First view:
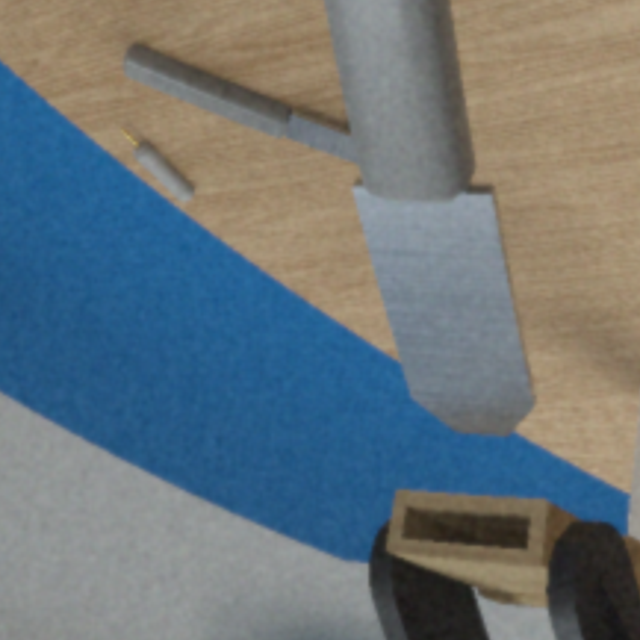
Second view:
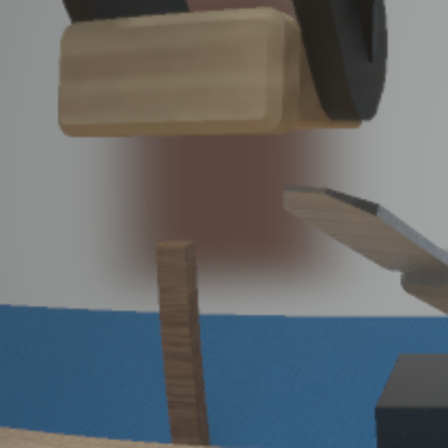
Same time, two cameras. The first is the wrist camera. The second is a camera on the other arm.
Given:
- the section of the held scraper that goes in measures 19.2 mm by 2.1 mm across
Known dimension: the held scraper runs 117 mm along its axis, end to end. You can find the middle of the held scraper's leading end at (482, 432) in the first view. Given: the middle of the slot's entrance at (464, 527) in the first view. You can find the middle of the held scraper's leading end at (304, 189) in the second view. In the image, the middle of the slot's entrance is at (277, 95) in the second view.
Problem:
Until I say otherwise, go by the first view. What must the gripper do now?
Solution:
Tilt the held scraper's back end 26.9° down in the image and 4.1° farther from the camera, pivoting on its tip. Twist it 5.6° clockwise, as seen from its back end. Move the held scraper 15.0 mm down in the image and 2.9 mm closer to the camera. Then slide it straight in.
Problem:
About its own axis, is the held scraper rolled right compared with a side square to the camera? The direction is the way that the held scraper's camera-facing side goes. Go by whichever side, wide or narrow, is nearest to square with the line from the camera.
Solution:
no
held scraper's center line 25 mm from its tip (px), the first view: (452, 318)
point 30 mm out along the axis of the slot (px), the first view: (351, 470)
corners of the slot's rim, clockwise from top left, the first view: (406, 504), (531, 513), (527, 549), (401, 538)
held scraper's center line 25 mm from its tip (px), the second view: (375, 236)
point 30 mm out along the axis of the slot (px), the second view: (335, 105)
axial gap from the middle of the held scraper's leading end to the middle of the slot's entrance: 3.7 mm
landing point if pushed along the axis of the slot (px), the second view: (296, 190)
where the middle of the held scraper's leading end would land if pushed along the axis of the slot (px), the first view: (494, 439)
